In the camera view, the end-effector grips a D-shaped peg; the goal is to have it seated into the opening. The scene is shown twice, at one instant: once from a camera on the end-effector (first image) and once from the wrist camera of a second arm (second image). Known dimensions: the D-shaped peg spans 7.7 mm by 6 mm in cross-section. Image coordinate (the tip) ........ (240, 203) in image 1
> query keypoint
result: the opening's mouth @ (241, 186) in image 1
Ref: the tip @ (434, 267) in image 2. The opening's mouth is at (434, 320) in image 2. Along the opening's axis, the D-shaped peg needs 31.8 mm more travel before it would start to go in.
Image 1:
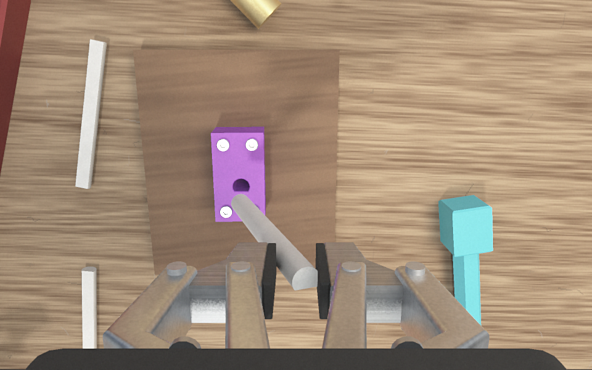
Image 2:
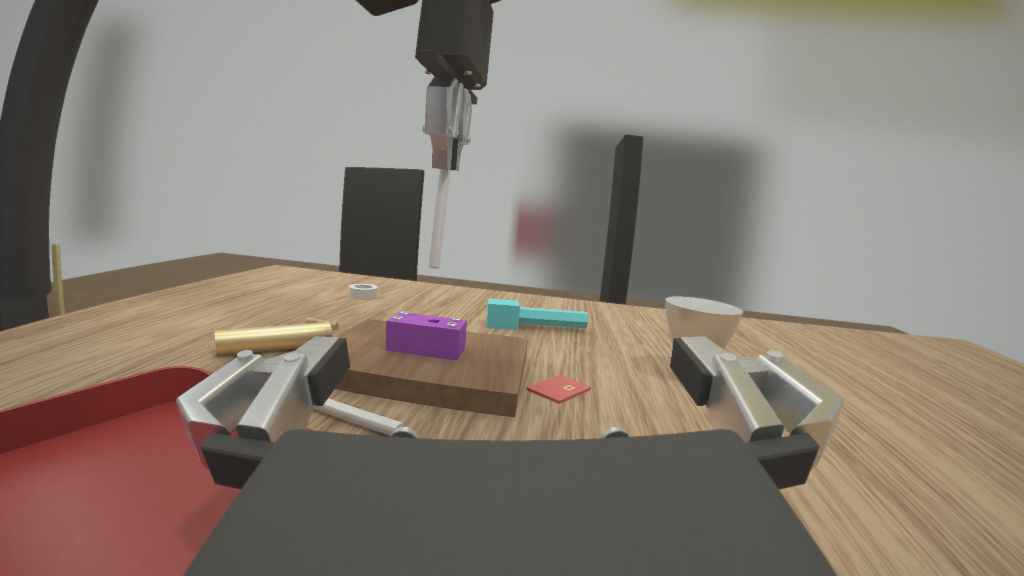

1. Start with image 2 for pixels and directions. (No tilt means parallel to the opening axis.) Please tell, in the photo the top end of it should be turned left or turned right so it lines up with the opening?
left
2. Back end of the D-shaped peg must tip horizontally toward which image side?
Left
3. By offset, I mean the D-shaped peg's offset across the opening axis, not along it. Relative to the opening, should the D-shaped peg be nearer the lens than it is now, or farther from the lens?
Nearer
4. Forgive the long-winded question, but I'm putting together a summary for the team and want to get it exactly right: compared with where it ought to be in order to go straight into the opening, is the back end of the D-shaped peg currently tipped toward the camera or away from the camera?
Away
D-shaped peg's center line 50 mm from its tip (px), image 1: (276, 245)
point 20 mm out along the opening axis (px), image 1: (237, 199)
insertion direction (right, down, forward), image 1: [-0.05, -0.28, 0.96]
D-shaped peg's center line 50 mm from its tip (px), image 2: (443, 187)
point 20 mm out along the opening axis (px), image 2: (436, 288)
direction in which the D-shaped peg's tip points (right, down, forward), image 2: [-0.07, 0.99, -0.13]
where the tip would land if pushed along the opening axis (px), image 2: (431, 319)
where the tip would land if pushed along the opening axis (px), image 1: (245, 182)
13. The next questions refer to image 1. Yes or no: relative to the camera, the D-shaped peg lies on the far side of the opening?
No
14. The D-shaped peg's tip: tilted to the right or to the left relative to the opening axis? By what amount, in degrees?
left, 16°
